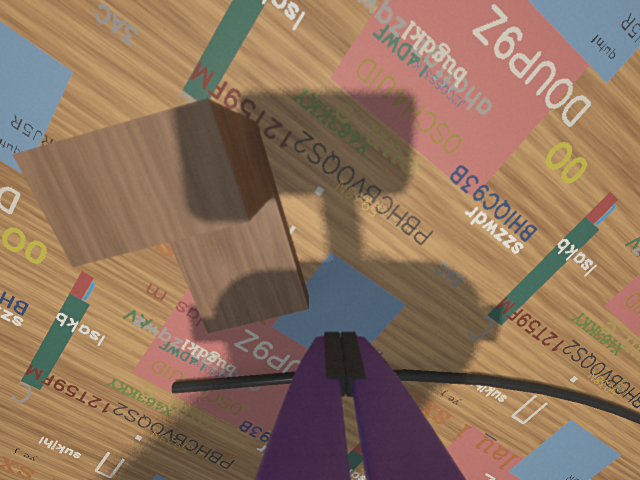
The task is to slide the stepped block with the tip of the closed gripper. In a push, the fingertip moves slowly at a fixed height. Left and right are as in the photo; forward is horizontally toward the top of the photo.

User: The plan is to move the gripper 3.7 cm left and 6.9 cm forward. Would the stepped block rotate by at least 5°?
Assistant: Yes
